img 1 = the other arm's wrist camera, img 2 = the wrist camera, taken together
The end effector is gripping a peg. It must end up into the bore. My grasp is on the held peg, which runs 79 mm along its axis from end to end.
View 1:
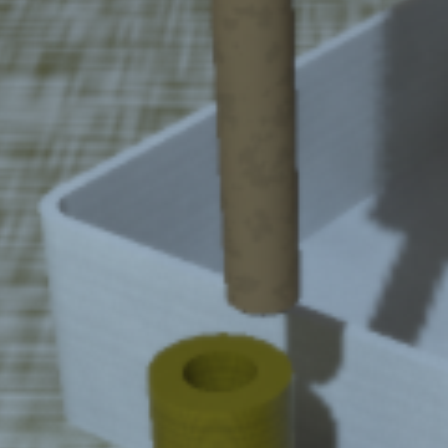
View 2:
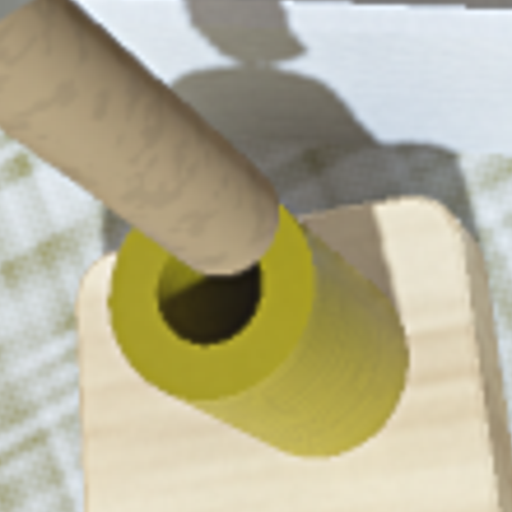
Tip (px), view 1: (263, 300)
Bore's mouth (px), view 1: (219, 371)
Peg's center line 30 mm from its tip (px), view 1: (254, 53)
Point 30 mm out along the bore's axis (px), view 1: (207, 140)
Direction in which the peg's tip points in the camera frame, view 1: [-0.06, 0.82, 0.57]
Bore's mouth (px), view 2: (209, 288)
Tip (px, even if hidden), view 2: (227, 219)
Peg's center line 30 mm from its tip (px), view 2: (58, 82)
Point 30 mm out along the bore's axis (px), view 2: (54, 184)
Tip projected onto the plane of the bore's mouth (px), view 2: (267, 251)
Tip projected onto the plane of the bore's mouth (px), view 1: (265, 370)

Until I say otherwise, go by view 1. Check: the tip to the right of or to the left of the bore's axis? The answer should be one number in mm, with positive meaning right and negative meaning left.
5

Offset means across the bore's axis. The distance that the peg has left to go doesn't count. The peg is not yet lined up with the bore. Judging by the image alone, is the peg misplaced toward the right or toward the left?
Toward the right

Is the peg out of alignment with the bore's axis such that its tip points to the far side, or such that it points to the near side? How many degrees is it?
Near side, 1°

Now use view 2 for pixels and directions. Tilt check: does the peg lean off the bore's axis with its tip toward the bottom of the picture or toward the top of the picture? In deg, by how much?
Down, 1°

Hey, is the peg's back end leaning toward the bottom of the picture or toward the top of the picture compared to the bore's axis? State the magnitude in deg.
Up, 1°

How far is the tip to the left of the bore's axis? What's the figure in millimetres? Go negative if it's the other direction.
-5

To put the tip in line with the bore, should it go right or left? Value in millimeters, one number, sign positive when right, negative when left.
-5
